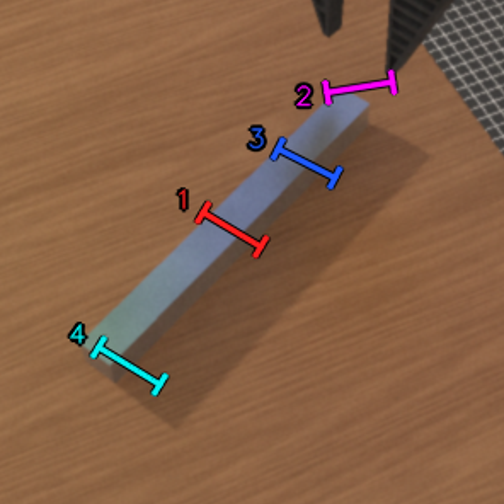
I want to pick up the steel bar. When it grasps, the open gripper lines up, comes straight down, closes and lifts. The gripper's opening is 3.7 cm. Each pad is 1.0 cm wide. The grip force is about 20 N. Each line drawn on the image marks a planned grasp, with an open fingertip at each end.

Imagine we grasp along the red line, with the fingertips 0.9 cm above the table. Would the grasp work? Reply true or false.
true
